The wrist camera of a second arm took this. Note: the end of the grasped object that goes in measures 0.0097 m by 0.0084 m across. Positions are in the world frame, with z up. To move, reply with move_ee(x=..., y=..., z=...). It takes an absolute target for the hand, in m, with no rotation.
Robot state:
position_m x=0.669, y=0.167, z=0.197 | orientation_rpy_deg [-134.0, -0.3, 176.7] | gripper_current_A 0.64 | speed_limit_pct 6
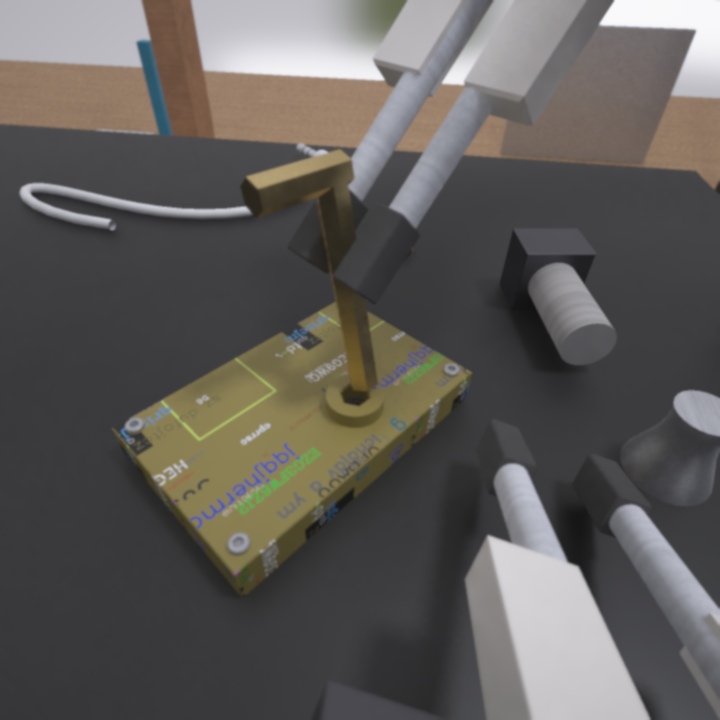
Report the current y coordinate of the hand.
0.167

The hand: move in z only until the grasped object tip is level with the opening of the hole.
move_ee(x=0.669, y=0.167, z=0.196)

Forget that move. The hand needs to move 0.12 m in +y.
move_ee(x=0.669, y=0.287, z=0.197)
